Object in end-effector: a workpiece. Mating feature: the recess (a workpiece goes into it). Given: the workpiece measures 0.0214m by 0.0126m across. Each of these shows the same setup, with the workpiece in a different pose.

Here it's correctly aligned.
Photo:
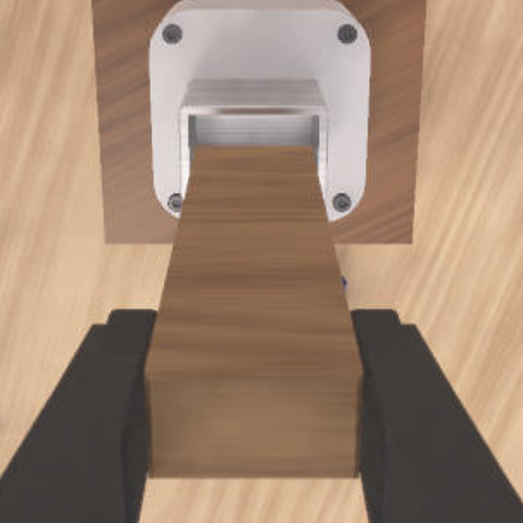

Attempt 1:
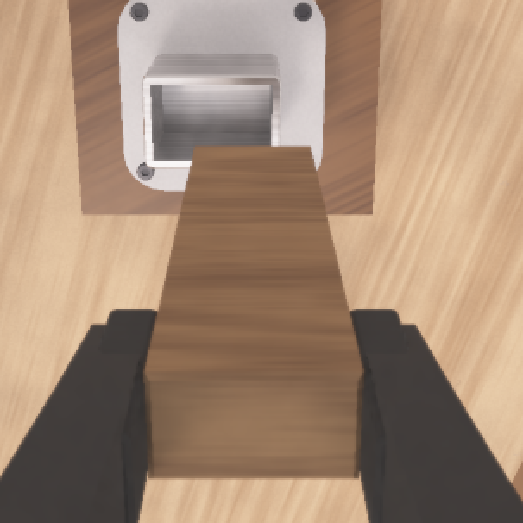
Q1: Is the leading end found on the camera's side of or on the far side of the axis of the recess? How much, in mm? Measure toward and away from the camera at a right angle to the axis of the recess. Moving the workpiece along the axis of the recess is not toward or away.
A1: far side, 2 mm

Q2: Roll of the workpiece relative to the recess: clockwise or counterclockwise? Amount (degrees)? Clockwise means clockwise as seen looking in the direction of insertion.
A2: 0°

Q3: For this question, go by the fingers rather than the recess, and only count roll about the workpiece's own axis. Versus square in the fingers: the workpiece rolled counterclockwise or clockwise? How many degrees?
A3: 0°
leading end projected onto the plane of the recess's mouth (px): x=252, y=136

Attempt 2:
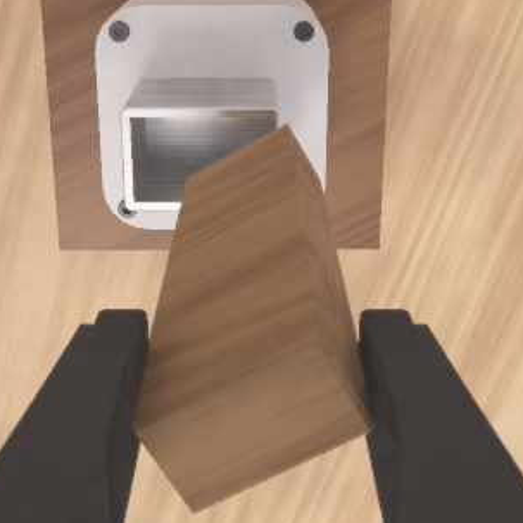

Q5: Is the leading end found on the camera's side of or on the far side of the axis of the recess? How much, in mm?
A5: far side, 1 mm

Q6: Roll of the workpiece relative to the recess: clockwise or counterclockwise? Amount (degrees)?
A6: counterclockwise, 30°

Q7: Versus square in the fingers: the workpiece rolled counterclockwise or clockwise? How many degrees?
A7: counterclockwise, 30°
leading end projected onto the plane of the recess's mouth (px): x=253, y=170

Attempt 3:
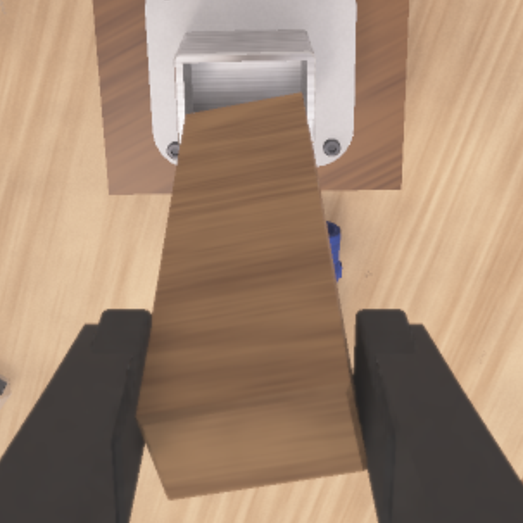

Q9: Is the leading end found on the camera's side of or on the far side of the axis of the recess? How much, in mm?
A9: camera's side, 2 mm

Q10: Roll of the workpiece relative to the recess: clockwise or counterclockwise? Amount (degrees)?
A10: counterclockwise, 11°

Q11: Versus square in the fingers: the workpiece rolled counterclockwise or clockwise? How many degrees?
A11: counterclockwise, 12°
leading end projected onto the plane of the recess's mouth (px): x=250, y=94

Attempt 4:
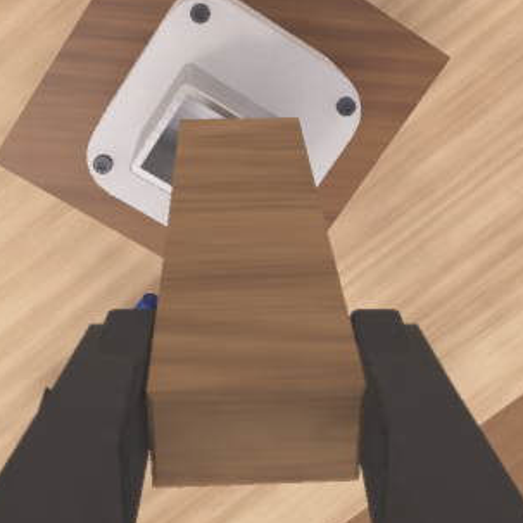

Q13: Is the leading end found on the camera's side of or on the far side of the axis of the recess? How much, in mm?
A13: camera's side, 6 mm

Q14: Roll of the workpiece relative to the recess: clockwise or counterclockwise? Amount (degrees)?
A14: counterclockwise, 33°

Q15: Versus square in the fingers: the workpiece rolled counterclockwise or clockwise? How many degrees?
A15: 0°
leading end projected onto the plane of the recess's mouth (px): x=237, y=135

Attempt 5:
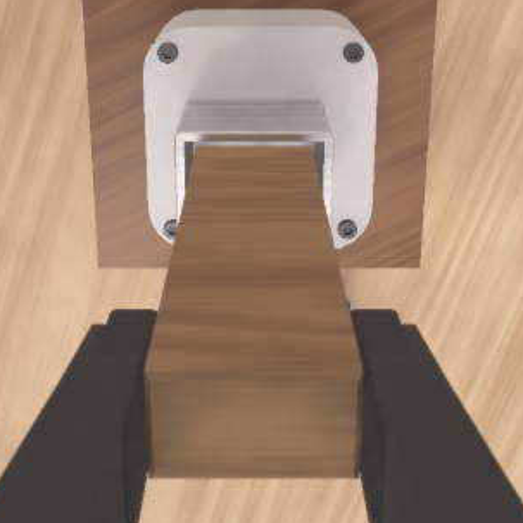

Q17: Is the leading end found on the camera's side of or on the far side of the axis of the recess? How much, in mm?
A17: camera's side, 2 mm

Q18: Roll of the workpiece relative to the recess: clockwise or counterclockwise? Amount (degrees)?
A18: 0°

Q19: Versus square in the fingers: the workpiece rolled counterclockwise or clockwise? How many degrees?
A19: 0°
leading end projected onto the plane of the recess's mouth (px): x=253, y=174

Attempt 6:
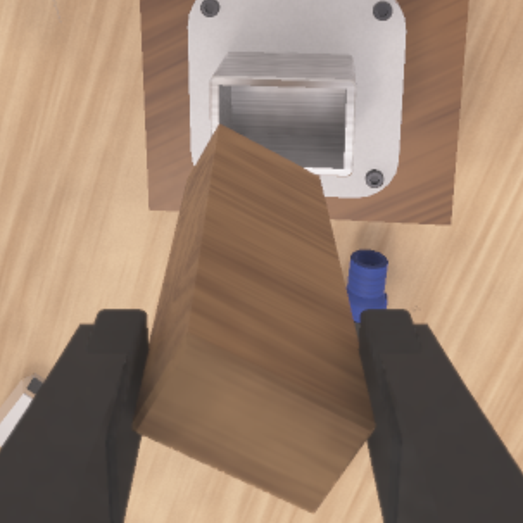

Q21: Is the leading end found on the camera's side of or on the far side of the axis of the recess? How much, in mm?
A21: far side, 5 mm

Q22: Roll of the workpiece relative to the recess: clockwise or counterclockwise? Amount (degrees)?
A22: clockwise, 29°

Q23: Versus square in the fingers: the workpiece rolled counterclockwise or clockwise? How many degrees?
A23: clockwise, 29°
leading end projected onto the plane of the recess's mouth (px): x=261, y=145

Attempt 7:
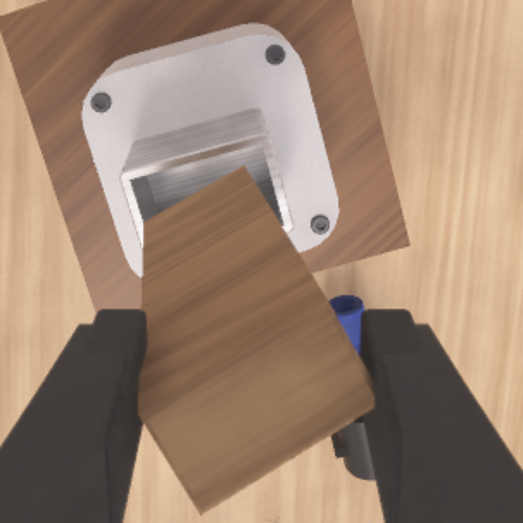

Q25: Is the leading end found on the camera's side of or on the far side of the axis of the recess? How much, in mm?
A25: far side, 2 mm

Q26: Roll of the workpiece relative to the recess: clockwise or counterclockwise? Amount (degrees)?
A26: counterclockwise, 13°

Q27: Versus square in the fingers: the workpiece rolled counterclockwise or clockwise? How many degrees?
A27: counterclockwise, 29°
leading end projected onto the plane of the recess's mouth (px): x=210, y=213
